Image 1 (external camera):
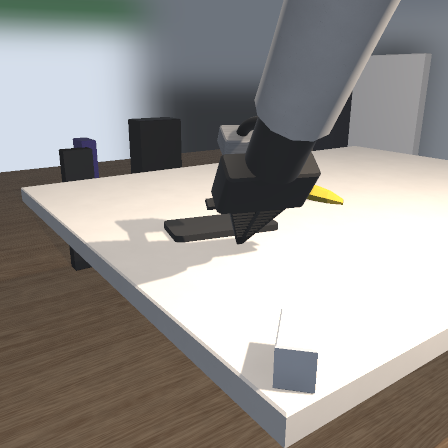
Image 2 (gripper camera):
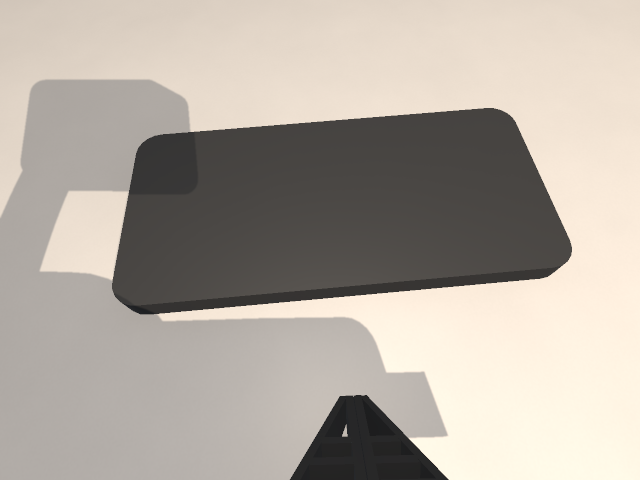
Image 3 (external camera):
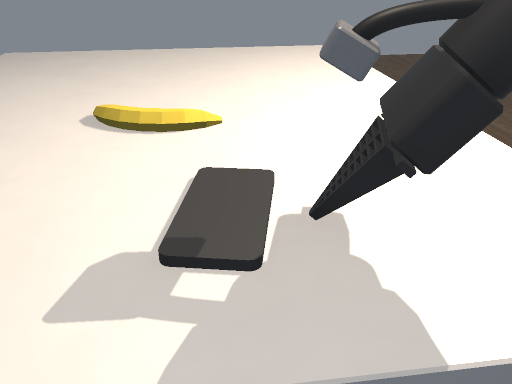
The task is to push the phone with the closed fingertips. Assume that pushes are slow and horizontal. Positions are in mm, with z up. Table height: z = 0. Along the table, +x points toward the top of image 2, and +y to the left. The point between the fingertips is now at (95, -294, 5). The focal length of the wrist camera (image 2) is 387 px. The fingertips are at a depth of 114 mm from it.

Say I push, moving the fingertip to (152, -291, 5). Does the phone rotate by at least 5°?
No

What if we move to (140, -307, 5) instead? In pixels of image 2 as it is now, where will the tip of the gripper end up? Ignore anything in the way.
(383, 269)

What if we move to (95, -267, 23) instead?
(251, 400)

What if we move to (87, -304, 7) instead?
(388, 438)
